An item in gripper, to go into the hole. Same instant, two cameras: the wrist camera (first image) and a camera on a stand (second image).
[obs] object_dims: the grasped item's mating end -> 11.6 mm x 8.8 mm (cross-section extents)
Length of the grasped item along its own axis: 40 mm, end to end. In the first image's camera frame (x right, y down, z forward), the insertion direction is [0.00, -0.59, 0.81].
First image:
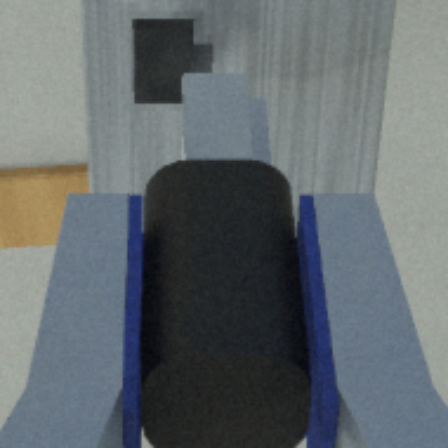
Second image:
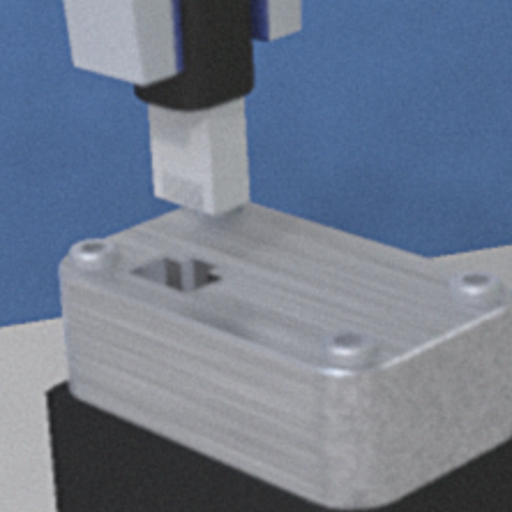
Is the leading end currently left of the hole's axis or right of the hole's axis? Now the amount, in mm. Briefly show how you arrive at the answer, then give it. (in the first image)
Leading end at (213, 114), hole at (163, 61)
Gap along the axis ≈ 9.3 mm
Pushed straight in, it lands at (211, 63)
Its miss has a component of 48.1 px right
Scale that way ≈ 8.82 px/mm
Offset = 48.1 / 8.82 = 5.5 mm
Answer: Right, 5.5 mm
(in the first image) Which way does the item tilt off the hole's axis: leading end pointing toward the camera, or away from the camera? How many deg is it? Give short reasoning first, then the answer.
If it were straight, the item would be seen about 38° from end-on
It's seen about 38° from end-on
Its back end leans 38 - 38 = 0°
Answer: 0 degrees
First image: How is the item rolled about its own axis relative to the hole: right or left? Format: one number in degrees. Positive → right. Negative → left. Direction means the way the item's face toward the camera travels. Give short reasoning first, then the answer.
Across its leading end, its midline runs from (172, 114) to (254, 114)
Matched to the hole, that would run from (172, 114) to (254, 114)
So it's rolled about 0°
Answer: 0
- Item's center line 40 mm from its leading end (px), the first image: (225, 408)
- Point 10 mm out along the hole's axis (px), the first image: (163, 116)
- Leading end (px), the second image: (202, 199)
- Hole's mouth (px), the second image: (175, 275)
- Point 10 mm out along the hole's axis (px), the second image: (170, 205)
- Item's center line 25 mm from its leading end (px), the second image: (190, 20)
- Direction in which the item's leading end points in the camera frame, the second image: [0.08, 0.94, 0.34]
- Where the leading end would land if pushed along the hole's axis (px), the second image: (206, 263)
